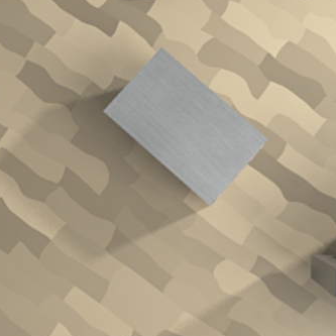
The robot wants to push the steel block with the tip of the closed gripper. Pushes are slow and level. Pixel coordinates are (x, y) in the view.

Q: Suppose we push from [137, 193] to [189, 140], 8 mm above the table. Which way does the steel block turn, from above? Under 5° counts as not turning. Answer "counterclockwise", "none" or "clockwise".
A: none
